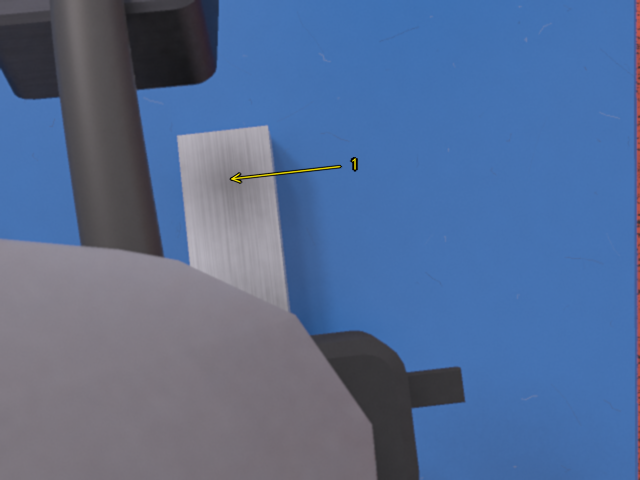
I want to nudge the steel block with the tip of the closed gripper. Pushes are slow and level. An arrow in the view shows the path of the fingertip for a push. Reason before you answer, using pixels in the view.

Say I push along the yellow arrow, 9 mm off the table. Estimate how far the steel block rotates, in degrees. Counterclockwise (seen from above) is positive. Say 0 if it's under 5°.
Center of mass: (235, 234)
Path: (340, 166) to (231, 178)
Looking along the push, its line passes 22 mm right of the center of mass.
Pushing on the right turns it counterclockwise.
Answer: 35
